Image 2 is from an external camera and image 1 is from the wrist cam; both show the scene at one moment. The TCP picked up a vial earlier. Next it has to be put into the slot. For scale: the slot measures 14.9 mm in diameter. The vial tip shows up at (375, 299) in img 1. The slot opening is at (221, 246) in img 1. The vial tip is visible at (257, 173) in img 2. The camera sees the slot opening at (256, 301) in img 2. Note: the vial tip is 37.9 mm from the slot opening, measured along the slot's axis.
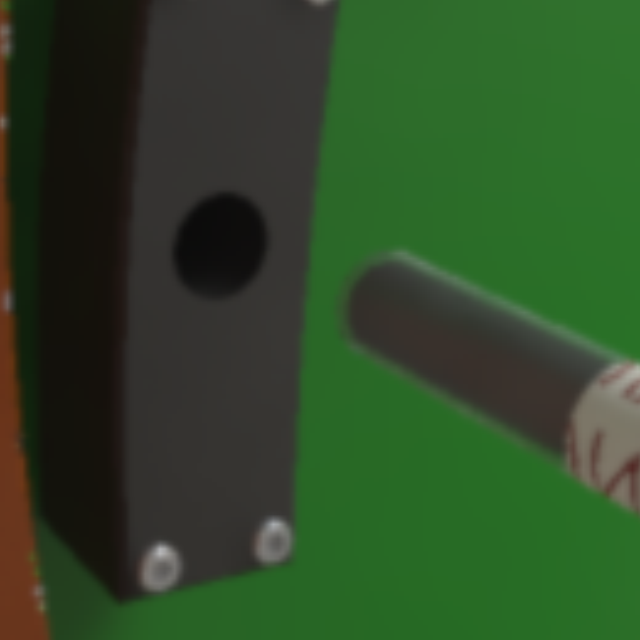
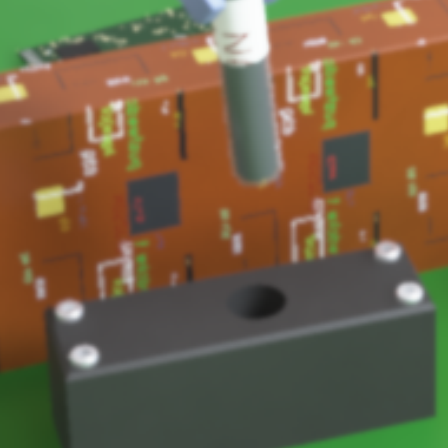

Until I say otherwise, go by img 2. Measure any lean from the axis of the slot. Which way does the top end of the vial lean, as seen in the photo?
Left
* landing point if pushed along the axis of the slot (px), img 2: (262, 300)
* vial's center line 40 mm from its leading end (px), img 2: (240, 37)
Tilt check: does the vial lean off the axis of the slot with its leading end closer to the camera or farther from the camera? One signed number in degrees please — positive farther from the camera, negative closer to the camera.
4
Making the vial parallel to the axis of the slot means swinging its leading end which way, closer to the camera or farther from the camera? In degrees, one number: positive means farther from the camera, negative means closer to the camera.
-4
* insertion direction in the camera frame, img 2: [-0.03, 0.89, 0.46]
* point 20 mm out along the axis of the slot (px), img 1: (293, 277)
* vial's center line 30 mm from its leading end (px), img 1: (563, 398)
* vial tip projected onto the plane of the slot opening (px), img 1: (222, 236)
